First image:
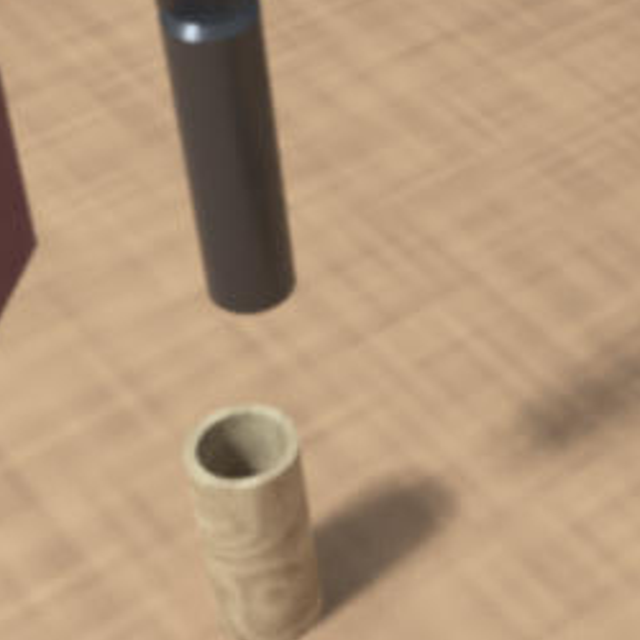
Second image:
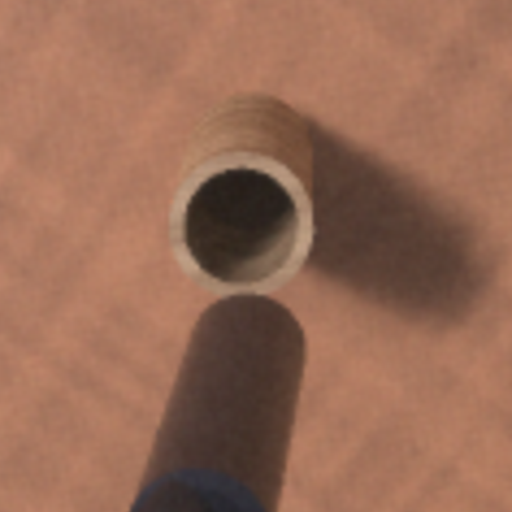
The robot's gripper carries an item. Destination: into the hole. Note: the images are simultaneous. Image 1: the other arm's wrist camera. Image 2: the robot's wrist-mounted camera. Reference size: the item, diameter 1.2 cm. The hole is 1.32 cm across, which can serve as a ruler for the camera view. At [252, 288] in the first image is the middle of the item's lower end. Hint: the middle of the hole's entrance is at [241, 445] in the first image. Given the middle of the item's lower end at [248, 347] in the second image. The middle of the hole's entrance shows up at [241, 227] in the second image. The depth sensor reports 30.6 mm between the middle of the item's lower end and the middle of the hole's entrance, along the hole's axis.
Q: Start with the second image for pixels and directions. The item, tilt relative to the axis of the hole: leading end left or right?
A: right

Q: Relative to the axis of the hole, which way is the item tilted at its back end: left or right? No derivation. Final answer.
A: left

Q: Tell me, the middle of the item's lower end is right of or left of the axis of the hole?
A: right
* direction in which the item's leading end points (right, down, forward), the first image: [-0.04, 0.73, 0.68]

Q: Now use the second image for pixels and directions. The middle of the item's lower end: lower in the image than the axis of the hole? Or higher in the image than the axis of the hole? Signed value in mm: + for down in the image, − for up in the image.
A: 4.8
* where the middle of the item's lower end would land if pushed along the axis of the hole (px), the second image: [255, 269]
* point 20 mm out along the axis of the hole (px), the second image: [235, 272]

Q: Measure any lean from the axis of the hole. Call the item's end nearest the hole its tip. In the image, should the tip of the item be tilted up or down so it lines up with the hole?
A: down

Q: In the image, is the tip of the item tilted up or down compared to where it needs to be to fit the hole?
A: up
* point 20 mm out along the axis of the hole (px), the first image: [223, 347]
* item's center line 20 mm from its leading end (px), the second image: [229, 417]
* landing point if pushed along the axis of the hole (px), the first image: [277, 443]
